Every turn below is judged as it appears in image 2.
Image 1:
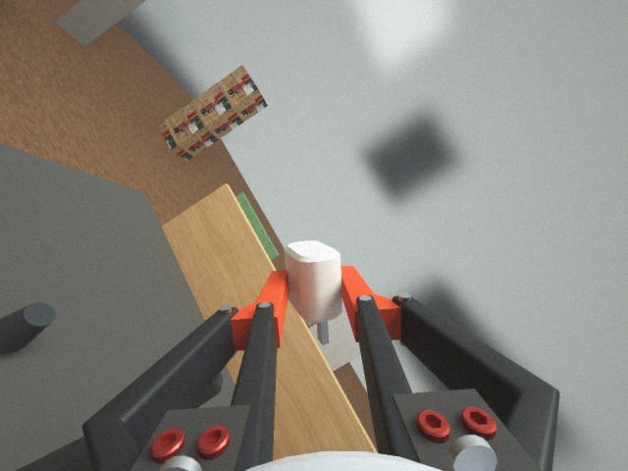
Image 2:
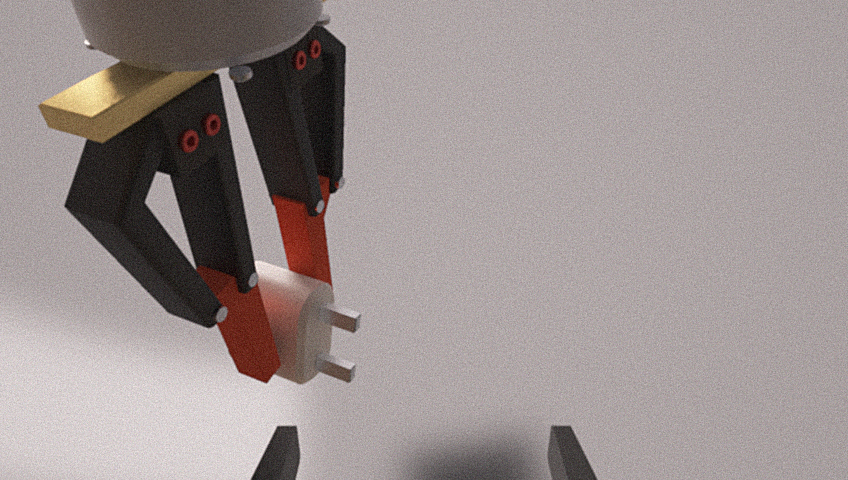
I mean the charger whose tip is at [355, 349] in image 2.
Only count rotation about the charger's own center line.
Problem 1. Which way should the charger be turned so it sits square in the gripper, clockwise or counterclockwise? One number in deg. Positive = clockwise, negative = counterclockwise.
-19.9
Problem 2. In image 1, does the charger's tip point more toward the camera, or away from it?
away
